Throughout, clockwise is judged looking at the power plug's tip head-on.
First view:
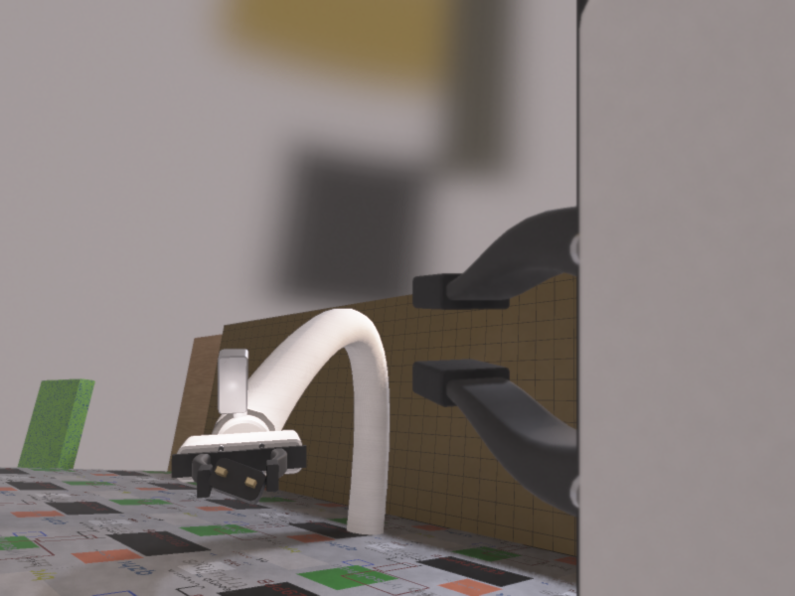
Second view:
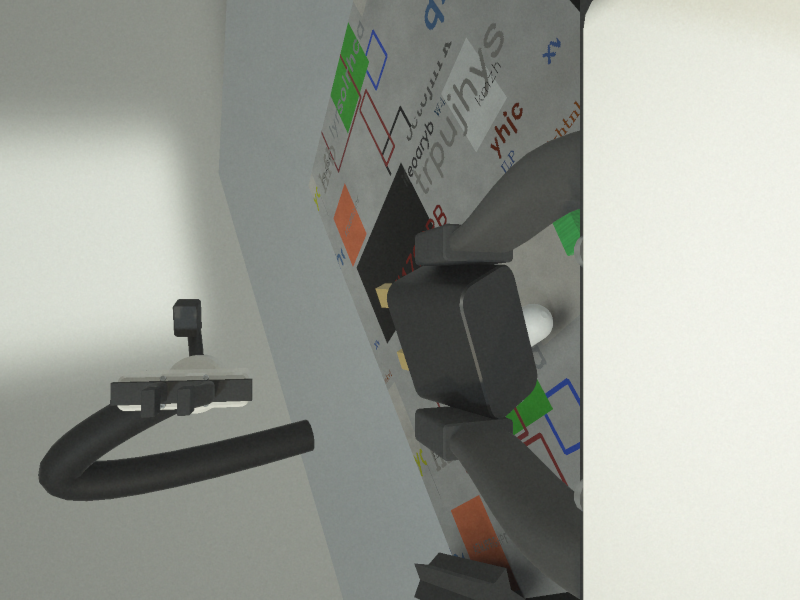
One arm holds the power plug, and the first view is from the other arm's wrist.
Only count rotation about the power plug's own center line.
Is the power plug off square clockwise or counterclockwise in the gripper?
Clockwise

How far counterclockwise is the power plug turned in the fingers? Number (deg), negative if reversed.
-25
